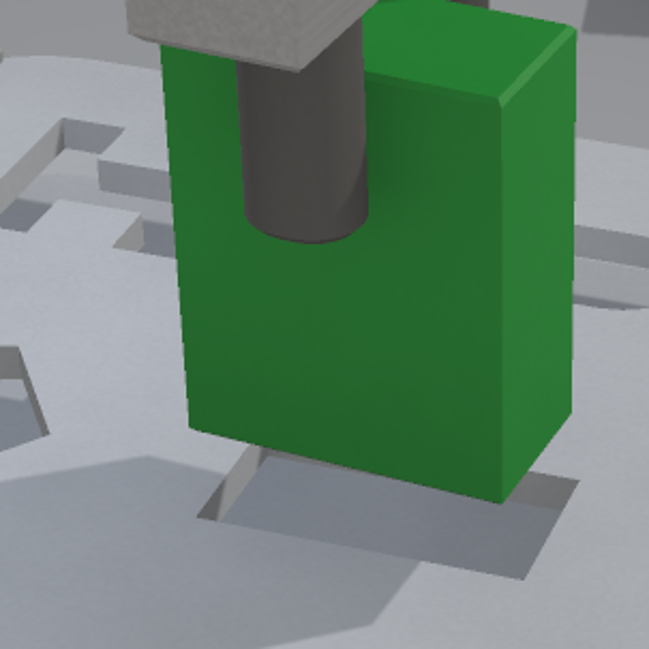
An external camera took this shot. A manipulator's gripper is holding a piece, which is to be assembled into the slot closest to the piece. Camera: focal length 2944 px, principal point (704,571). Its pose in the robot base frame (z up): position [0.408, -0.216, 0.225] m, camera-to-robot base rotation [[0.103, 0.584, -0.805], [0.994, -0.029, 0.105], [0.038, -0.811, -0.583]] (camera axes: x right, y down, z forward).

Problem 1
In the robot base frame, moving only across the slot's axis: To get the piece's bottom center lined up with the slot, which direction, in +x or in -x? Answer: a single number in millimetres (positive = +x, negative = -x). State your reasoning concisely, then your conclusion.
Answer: Move right ≈ 0.7 mm, along [0.00, 1.00, 0.00]
Move away from the camera ≈ 2.6 mm, along [-1.00, 0.00, 0.00]
x: 0.7 × 0.0 + 2.6 × -1.0 = -2.6 mm
So: -2.6

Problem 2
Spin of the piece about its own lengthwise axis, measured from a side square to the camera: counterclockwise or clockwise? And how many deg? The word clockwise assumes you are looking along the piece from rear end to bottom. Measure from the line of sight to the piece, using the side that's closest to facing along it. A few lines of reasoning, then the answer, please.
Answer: Across its bottom, its midline runs from (235,390) to (532,461)
Square to the camera, that would run from (217,429) to (544,421)
So it's rolled about 26° clockwise
So: Clockwise, 26 degrees

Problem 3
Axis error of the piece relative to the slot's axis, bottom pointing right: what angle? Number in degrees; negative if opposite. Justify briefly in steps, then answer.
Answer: Bottom at (382,425)
30 mm back along its center line: (374,185)
If it were straight, that would be at (374,185)
The difference has a component of 0.0 px right
At about 9.56 px/mm, that's 0.0 / 9.56 = 0.0 mm
Its rear end leans asin(0.0 / 30) = 0° that way
So: 0

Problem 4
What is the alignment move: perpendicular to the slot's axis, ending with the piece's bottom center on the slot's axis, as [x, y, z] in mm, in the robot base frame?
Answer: [-2.6, 0.7, 0.0]

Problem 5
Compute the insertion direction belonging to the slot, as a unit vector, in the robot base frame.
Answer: [0.00, 0.00, -1.00]

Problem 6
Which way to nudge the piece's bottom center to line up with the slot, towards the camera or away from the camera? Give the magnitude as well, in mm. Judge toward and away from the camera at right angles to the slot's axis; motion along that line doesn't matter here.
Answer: Away, 2.6 mm

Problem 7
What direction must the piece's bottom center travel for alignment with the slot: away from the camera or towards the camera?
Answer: Away

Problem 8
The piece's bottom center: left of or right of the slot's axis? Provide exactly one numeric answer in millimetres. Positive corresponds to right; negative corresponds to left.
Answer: -0.7

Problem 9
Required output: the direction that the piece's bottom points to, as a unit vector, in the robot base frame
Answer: [0.00, 0.00, -1.00]

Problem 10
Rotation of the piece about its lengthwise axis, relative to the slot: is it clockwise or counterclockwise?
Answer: Clockwise

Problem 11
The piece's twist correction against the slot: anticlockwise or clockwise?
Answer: The twist correction is anticlockwise.

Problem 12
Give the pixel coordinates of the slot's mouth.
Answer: (390,498)

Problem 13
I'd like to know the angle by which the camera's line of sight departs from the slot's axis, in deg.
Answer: 56 degrees

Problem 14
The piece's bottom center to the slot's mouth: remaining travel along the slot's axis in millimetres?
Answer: 11.6 mm

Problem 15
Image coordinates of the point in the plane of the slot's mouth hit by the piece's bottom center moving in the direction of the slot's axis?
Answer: (384,511)
